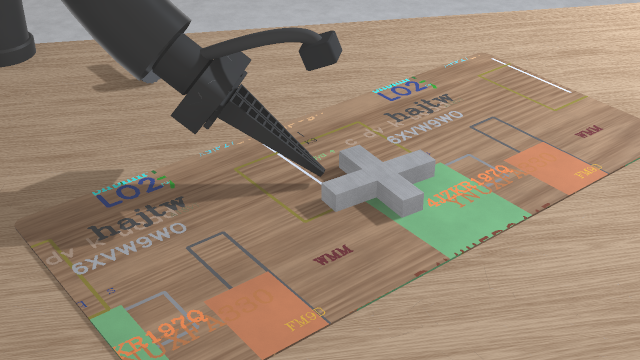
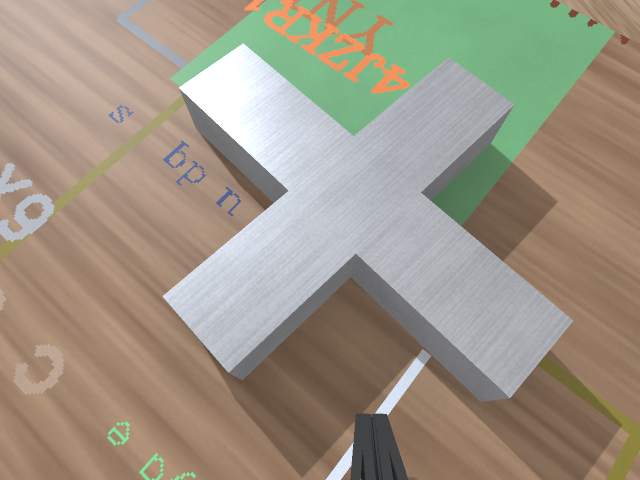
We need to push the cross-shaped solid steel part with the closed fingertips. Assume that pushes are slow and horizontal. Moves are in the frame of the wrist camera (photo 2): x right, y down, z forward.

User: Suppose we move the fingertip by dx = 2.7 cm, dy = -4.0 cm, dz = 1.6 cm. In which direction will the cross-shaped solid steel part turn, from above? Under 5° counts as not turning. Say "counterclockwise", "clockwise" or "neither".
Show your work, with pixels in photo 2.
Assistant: The push goes from (370, 422) to (461, 257).
In photo 2, it goes mostly up.
The center of mass is at (352, 207).
The push's line passes right of the center of mass.
Pushing up, right of the center of mass, turns it counterclockwise.
Answer: counterclockwise
